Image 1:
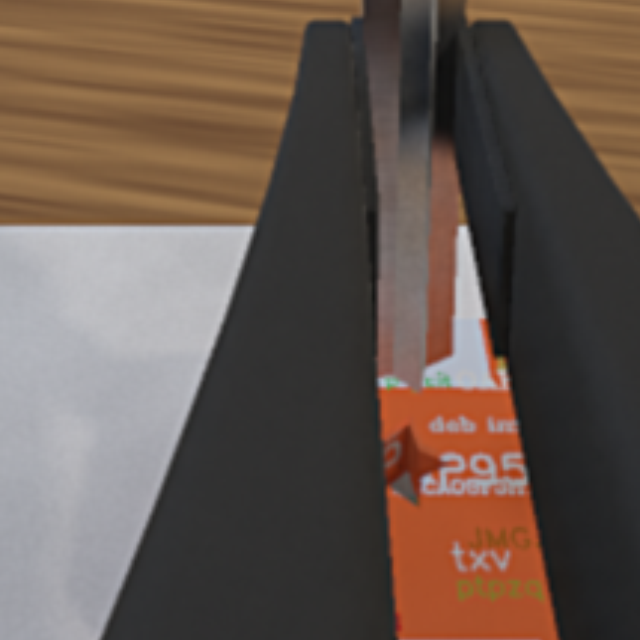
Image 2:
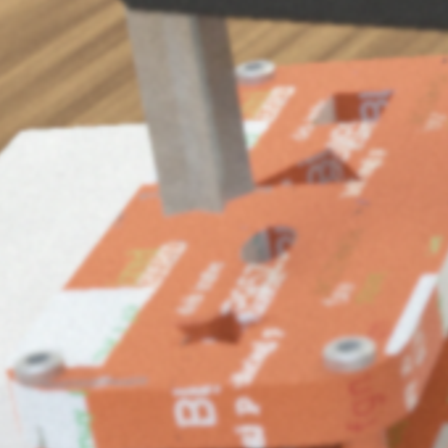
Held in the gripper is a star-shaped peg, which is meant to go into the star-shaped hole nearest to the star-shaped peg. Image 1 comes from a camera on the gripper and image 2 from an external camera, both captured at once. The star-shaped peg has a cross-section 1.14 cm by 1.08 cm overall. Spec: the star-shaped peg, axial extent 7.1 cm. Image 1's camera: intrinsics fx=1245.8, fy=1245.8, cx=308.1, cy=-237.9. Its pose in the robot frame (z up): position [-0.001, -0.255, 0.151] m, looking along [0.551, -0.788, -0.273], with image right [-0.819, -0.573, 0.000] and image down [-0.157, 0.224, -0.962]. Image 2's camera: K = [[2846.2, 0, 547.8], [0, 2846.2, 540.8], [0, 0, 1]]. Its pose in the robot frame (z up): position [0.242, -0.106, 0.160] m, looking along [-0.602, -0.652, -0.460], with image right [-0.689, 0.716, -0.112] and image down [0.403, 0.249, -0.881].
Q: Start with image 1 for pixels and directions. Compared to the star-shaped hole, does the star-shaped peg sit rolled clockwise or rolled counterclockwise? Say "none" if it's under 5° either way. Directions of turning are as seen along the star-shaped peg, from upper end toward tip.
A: none
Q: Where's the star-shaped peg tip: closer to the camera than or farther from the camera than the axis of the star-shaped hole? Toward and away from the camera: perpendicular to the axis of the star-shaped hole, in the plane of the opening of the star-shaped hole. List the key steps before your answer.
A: Image 1: tip at (400, 355), star-shaped hole at (396, 460)
Image 2: tip at (204, 200), star-shaped hole at (216, 326)
Let g be the gap along the axis, d the offset away from image 1's camera, and s the offset to the right in image 1
s ≈ 0.1 mm
In image 1 it looks 10.3 mm out along the axis: 0.71 g + 0.71 d = 10.3
In image 2 it looks 1.2 mm across the axis (right is positive): -0.91 d + 0.4 s = 1.2
Solving: g = 15.8 mm, d = -1.3 mm
Answer: Closer
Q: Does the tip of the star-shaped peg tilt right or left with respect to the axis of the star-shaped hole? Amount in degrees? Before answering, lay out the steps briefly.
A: Tip at (400, 355)
30 mm back along its center line: (405, 120)
If it were straight, that would be at (405, 120)
The difference has a component of 0.0 px left
At about 9.47 px/mm, that's 0.0 / 9.47 = 0.0 mm
Its upper end leans asin(0.0 / 30) = 0° that way
Answer: 0°
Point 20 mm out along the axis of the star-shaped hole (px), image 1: (399, 316)
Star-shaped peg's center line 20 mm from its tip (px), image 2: (174, 32)
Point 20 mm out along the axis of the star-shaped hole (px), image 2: (187, 165)
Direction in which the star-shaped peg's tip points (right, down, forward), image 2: [0.11, 0.88, 0.46]
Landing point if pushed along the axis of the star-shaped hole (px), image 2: (226, 326)
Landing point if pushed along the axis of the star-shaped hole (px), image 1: (397, 468)
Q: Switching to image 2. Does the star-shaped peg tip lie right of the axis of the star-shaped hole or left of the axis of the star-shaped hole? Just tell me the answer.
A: Right
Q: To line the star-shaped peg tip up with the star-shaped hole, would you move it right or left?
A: Left
